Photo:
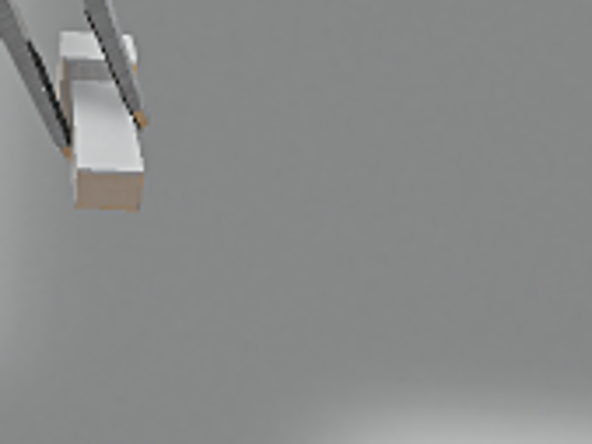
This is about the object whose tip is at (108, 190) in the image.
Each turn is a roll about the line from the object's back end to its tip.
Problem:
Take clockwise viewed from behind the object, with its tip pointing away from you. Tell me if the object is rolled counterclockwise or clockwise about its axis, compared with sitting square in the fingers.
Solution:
Counterclockwise
